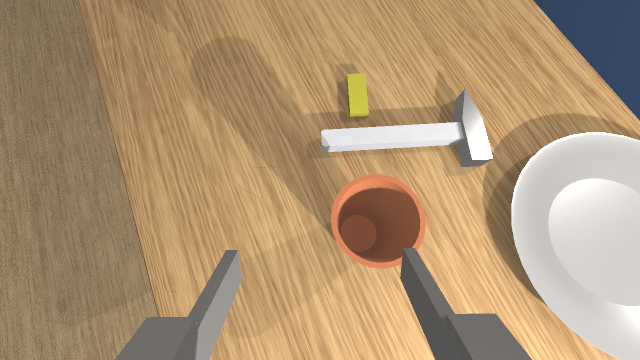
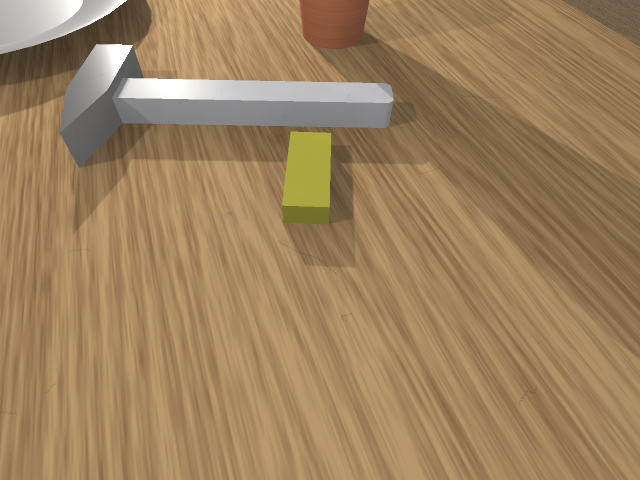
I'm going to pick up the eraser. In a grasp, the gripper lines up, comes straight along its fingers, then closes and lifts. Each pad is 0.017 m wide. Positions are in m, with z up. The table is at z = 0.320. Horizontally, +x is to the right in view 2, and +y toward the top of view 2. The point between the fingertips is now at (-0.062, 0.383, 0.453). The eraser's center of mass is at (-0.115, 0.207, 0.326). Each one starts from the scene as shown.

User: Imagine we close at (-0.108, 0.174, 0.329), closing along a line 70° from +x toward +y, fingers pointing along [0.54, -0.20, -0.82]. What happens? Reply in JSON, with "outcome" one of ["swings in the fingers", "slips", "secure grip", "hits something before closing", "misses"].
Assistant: {"outcome": "hits something before closing"}

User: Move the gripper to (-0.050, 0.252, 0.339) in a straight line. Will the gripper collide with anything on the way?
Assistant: Yes.

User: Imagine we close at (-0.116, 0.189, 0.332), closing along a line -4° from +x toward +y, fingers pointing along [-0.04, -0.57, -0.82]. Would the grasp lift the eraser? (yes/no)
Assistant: yes
